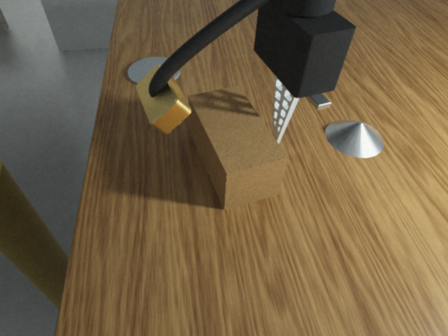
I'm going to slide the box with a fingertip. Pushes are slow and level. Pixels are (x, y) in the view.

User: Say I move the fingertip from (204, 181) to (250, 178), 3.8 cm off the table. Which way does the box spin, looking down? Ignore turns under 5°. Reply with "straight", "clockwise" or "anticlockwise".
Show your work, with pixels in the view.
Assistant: In the view, it goes mostly right.
The center of mass is at (231, 143). Projected to the push's height, it's at (232, 139).
The push's line passes below the center of mass.
Pushing right, below the center of mass, turns it counterclockwise.
Answer: anticlockwise
